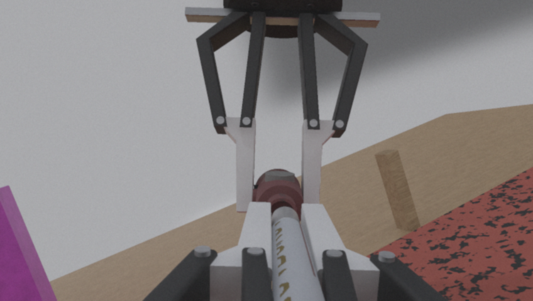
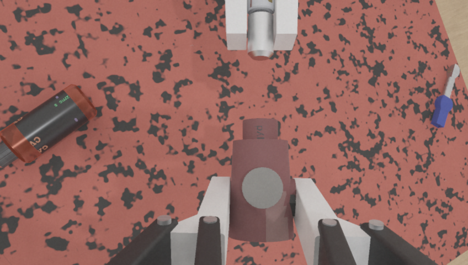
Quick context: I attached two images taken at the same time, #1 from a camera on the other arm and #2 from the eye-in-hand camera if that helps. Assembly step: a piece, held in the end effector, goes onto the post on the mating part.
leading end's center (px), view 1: (281, 213)
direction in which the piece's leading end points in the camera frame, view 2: [0.00, -1.00, 0.10]
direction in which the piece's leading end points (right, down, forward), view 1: [0.01, 0.11, -0.99]
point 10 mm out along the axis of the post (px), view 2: (260, 80)
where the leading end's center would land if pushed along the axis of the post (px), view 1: (283, 229)
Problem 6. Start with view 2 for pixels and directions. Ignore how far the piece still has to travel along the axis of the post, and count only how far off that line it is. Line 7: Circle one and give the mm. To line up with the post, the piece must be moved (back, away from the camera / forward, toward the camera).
Forward, toward the camera, 4.8 mm
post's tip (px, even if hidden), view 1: (284, 218)
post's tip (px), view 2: (260, 58)
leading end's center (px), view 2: (260, 120)
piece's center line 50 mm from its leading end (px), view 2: (260, 233)
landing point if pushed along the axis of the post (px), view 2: (260, 61)
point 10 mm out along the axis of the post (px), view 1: (283, 212)
